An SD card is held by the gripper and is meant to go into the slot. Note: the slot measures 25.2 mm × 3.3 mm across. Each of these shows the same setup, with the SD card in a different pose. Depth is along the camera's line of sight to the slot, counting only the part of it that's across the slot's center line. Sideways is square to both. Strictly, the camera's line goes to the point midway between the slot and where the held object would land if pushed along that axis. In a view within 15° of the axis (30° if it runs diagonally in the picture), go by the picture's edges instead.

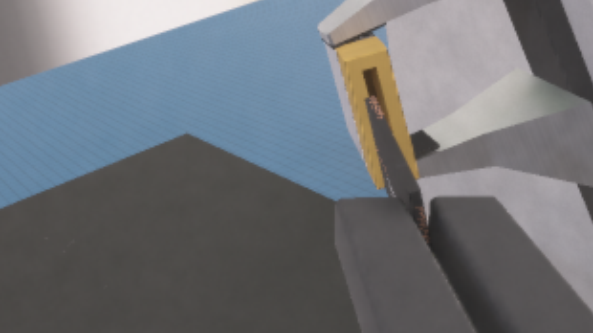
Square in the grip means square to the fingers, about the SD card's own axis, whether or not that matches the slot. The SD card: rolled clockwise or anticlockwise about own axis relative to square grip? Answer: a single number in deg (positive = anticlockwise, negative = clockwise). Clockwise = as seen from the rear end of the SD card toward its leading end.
15

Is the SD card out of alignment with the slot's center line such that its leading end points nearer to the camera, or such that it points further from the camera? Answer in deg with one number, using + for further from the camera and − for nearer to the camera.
-14

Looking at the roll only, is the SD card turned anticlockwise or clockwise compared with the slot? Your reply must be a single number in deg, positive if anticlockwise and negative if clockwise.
0

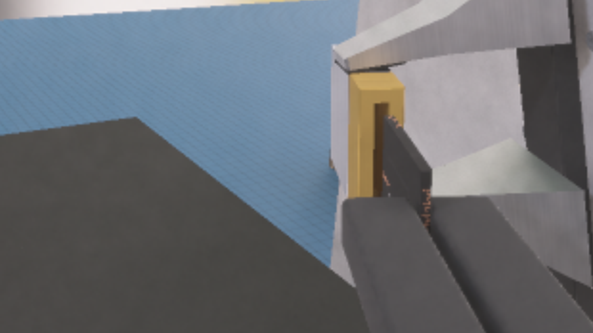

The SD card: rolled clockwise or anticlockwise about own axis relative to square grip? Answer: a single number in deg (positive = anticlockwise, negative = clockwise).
0

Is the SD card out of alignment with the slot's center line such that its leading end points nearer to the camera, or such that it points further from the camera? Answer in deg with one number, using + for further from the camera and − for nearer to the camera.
0

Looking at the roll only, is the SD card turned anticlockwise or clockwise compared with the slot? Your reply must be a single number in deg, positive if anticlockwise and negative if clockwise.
0

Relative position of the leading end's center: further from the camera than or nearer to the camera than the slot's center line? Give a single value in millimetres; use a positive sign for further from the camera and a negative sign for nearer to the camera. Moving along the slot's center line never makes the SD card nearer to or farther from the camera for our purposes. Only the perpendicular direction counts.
0.0

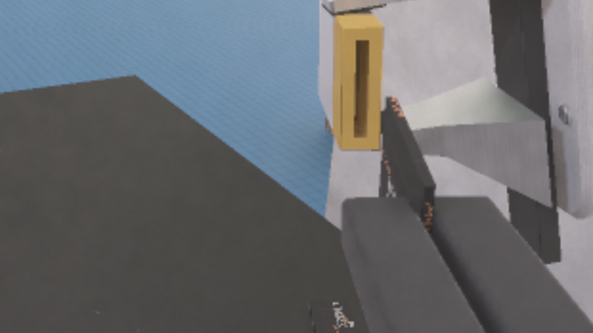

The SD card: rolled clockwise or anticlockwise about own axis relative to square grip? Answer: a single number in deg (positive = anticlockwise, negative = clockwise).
0

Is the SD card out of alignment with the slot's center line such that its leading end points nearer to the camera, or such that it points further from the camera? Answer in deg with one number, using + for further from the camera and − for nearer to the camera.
-9

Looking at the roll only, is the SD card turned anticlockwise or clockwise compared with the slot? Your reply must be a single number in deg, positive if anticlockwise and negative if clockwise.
0

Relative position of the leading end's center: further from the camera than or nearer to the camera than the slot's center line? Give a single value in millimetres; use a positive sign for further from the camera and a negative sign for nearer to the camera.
2.8

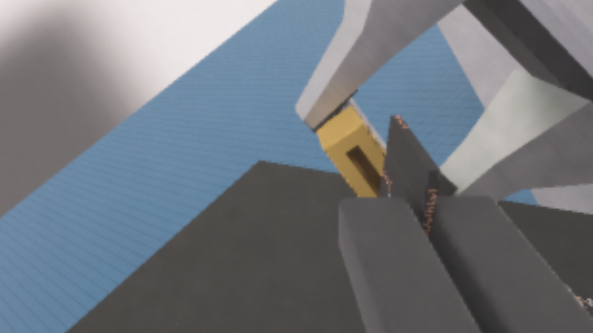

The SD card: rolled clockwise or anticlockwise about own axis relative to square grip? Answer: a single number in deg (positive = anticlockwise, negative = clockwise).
-7

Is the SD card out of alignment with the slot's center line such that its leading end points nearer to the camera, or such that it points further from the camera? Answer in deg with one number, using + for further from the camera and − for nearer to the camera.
0

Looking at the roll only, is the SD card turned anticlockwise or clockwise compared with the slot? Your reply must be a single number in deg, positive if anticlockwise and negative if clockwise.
-42

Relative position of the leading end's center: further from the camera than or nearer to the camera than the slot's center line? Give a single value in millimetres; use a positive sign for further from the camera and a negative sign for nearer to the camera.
-5.2

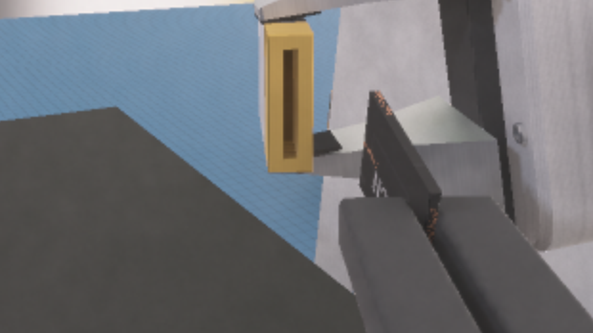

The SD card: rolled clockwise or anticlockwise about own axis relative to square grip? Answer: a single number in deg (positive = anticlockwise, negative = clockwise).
-1

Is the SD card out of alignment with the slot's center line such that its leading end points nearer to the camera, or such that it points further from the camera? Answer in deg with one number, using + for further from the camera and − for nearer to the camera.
-20

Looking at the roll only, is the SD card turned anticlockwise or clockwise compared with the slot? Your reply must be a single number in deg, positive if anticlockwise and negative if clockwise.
0

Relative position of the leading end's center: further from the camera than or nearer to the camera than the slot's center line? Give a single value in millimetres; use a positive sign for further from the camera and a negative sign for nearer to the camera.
10.2
